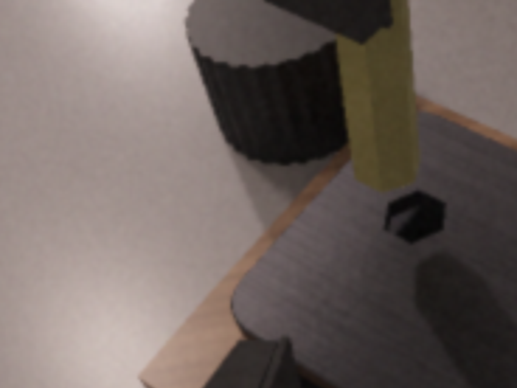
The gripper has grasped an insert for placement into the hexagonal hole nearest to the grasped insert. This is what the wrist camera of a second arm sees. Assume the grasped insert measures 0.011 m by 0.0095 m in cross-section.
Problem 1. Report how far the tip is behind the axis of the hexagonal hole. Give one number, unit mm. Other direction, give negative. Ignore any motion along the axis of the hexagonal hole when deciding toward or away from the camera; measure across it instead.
3.1
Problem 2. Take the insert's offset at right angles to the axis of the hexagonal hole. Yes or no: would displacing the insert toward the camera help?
Yes
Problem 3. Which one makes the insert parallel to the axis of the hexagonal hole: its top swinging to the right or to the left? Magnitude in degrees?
4° left
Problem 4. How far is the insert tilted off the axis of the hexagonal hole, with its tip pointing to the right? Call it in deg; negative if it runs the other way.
-4
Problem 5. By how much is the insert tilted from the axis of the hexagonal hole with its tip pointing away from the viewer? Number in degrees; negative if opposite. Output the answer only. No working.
-7
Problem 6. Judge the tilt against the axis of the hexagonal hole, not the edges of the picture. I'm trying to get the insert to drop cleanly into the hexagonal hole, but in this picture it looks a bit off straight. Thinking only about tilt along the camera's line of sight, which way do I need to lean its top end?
Toward the camera
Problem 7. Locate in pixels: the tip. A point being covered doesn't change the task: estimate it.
(388, 172)
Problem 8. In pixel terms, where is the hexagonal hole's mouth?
(415, 216)
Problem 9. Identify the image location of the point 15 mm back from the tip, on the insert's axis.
(380, 97)
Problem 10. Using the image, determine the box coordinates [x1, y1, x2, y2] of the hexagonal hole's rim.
[383, 191, 446, 242]
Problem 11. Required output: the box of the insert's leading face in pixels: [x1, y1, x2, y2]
[360, 154, 415, 191]
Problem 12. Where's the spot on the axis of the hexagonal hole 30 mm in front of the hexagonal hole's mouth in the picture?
(391, 83)
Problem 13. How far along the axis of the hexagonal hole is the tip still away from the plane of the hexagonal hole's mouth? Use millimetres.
8.2 mm
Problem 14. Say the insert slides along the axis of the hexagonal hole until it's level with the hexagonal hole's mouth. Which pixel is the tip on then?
(394, 205)
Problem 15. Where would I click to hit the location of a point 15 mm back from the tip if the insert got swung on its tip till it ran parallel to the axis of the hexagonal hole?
(375, 106)
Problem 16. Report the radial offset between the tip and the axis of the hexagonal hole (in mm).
4.3
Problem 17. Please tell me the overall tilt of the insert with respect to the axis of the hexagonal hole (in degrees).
8
